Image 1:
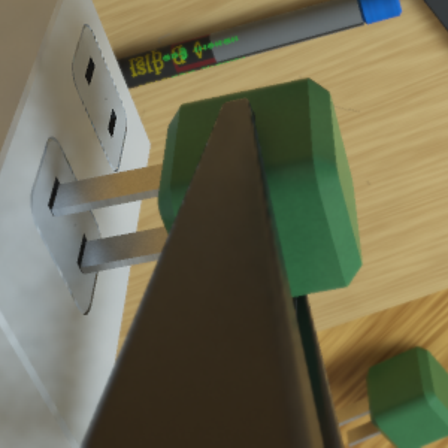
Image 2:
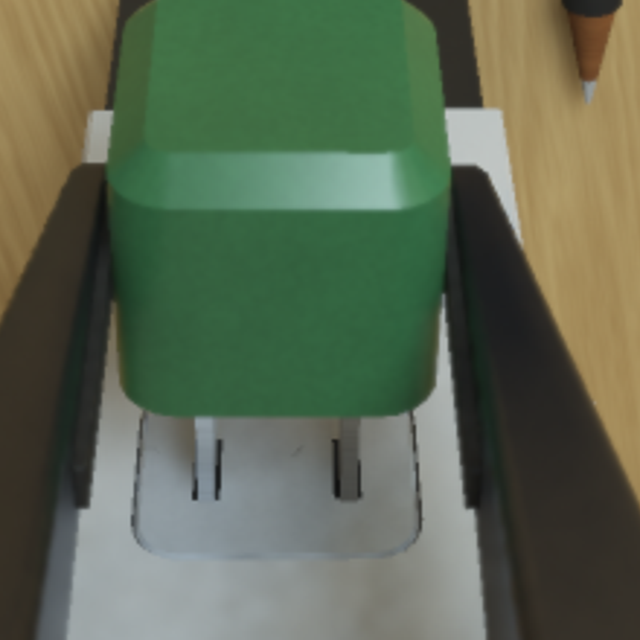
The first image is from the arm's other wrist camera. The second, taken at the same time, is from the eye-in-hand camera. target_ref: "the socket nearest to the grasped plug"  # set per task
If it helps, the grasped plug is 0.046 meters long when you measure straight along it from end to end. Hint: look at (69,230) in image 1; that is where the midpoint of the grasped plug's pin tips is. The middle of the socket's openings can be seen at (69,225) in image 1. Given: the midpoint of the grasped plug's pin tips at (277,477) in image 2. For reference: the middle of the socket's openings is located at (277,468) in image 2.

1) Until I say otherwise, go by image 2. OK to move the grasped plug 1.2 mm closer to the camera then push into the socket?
Not yet. That move goes the wrong way. Shift the grasped plug 1.2 mm farther from the camera. Then guide it straight in.
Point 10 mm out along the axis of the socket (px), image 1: (127,213)
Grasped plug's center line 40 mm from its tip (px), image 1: (309,183)
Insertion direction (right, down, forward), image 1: [-0.97, 0.21, 0.13]
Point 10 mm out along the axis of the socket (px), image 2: (276,389)
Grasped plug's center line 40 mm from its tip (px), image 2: (279,125)
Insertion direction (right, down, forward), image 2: [0.00, 0.83, 0.55]
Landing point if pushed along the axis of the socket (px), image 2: (277,478)
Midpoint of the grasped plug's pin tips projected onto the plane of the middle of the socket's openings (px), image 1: (68,230)
